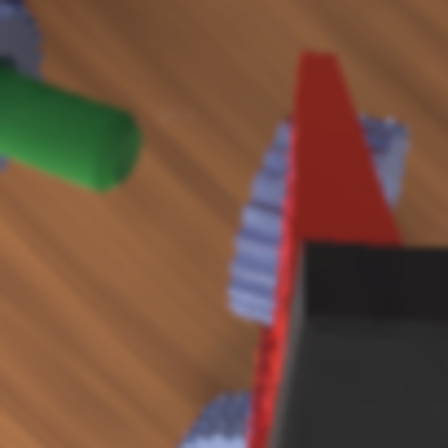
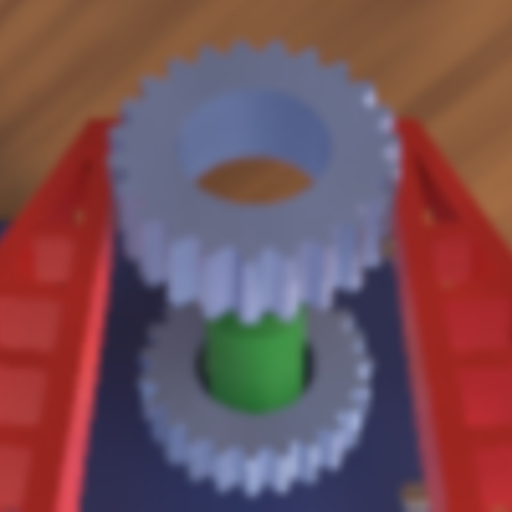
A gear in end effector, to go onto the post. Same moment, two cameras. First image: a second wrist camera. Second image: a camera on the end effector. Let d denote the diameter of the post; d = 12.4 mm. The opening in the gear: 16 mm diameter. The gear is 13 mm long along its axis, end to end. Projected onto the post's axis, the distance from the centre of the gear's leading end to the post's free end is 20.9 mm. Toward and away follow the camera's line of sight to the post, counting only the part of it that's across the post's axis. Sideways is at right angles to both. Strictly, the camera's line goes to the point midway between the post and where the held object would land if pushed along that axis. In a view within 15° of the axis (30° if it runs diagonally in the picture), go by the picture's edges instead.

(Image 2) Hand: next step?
It's lined up and straight, so slide it straight on.
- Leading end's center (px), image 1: (273, 207)
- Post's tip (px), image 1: (128, 156)
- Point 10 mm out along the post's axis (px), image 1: (197, 179)
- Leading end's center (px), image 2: (254, 210)
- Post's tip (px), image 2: (254, 290)
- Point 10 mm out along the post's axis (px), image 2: (254, 251)
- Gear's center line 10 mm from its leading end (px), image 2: (254, 162)
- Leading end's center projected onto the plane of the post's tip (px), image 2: (254, 297)
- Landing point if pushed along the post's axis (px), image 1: (125, 160)
